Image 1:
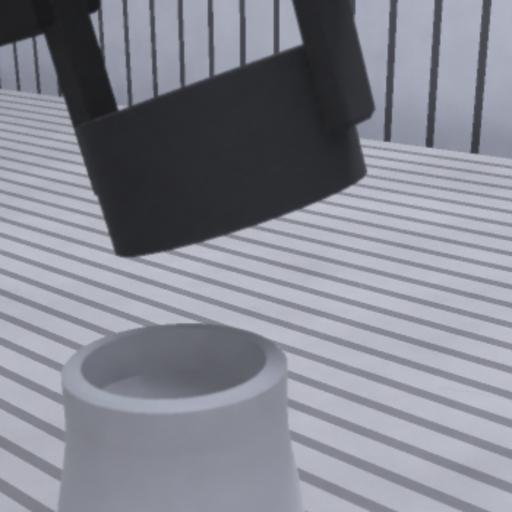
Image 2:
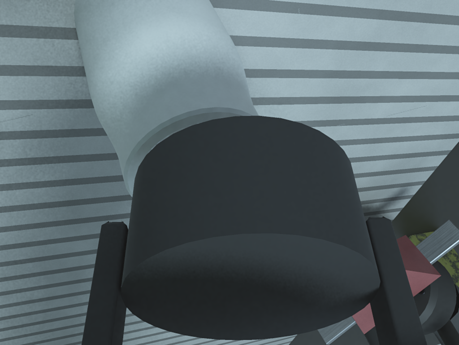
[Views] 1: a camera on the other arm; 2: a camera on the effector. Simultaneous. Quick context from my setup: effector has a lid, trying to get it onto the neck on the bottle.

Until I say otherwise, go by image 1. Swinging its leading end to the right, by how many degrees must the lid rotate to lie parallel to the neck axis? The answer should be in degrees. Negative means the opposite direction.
-14

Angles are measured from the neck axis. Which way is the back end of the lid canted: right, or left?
It's canted left.

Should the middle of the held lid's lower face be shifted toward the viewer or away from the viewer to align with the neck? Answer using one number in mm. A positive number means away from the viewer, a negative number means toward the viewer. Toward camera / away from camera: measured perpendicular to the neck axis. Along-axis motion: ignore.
-13.5

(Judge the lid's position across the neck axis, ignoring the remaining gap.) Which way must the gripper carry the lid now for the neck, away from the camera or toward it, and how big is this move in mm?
Toward the camera, 13.5 mm.

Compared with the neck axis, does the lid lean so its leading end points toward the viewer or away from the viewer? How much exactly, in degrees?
toward, 9 deg

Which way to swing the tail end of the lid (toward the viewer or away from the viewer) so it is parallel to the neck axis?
toward

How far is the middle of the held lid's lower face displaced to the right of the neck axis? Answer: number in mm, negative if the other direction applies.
14.1

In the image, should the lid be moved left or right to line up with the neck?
Left
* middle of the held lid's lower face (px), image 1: (237, 213)
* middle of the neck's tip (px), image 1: (172, 361)
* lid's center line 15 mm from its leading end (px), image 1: (217, 141)
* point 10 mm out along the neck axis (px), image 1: (170, 316)
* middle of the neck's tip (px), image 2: (200, 167)
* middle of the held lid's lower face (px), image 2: (243, 192)
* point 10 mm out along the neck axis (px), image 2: (209, 192)
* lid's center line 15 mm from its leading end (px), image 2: (246, 246)
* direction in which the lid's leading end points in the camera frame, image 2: [-0.02, -0.79, 0.61]
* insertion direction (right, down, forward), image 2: [-0.31, -0.74, 0.59]
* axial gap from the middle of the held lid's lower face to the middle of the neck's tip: 26.3 mm
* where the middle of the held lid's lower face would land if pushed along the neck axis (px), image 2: (211, 120)
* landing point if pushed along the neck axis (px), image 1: (239, 334)
